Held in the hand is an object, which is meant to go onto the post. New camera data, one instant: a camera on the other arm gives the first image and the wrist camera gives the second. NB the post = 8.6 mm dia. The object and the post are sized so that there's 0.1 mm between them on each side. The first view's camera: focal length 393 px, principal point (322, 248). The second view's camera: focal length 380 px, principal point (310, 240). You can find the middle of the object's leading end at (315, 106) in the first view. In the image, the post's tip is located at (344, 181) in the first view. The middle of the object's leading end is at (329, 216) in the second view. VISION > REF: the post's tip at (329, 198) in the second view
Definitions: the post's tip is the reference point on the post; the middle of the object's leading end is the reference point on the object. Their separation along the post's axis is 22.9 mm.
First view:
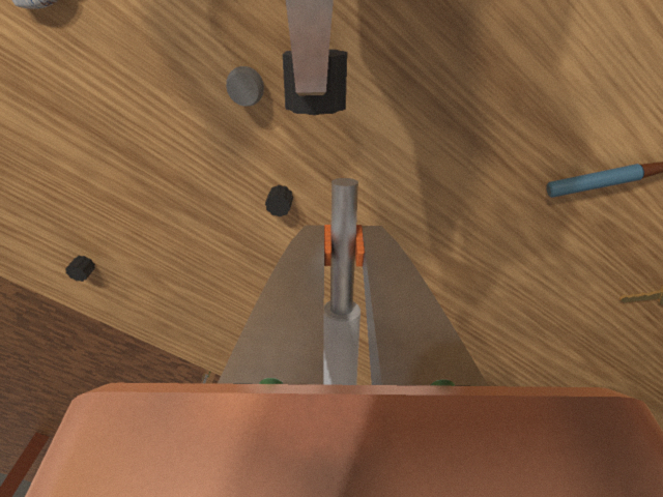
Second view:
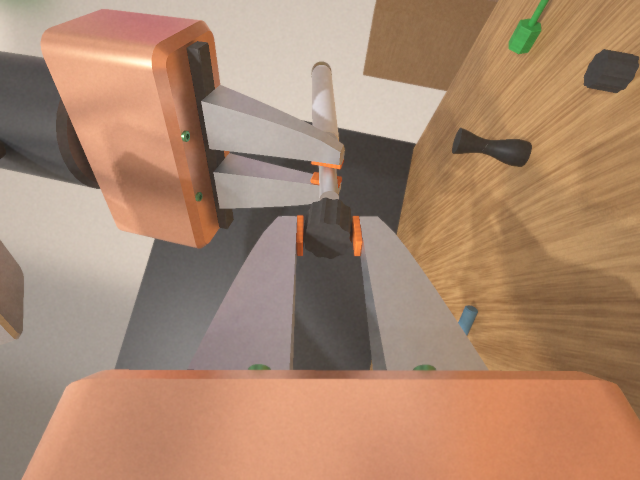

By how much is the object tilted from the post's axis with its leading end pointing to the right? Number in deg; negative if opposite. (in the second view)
6.0
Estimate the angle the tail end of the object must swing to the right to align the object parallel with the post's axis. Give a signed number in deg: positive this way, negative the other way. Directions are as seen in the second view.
6.0
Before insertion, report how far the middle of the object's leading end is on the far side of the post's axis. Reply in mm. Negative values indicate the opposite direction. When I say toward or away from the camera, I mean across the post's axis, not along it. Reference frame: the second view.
-9.1
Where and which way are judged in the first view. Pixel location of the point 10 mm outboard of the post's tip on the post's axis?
(345, 150)
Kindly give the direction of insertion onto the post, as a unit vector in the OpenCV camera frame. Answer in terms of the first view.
[0.00, 0.89, 0.46]
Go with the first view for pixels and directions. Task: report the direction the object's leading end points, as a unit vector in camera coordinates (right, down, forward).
[0.00, 0.83, 0.55]
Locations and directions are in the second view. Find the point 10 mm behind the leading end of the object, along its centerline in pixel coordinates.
(327, 233)
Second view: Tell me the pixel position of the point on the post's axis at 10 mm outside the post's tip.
(330, 213)
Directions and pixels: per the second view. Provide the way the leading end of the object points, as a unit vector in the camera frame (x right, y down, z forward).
[0.10, -0.68, 0.73]
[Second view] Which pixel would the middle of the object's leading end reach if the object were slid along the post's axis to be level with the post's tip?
(327, 181)
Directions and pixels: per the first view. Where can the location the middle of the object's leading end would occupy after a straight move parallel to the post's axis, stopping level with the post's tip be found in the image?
(316, 183)
